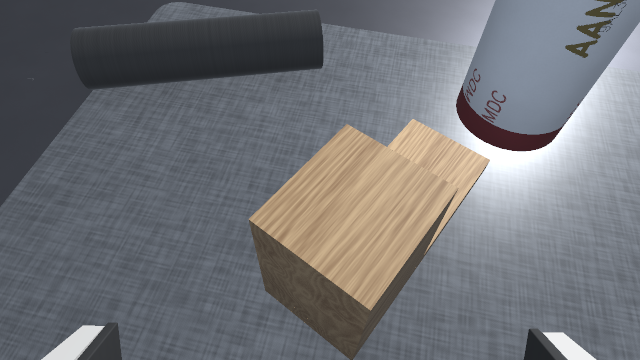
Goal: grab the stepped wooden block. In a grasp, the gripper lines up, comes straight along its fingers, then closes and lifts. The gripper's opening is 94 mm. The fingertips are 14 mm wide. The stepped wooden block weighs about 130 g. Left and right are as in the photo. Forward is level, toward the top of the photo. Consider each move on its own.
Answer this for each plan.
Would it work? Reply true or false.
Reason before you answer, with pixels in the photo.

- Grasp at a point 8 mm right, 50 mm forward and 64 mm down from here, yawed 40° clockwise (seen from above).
Open fingertips: [261, 204] and [432, 340]
Their height above the table: 20 mm
Way in: clear.
The fingers overlap it by 37 mm from their tips.
Width at the pads: 49 mm
Once gripped, the pads press on it head-on.
Weight: about 130 g
Center of mass: [362, 233]
The pads can hold that.
Answer: true

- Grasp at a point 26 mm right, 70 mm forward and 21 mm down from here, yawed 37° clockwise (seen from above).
Open fingertips: [294, 112] and [512, 236]
Their height above the table: 64 mm
Way in: clear.
The fingers overlap it by 11 mm from their tips.
Width at the pads: 49 mm
Once gripped, the pads press on it head-on.
Weight: about 130 g
Center of mass: [362, 233]
The pads can hold that.
Answer: true
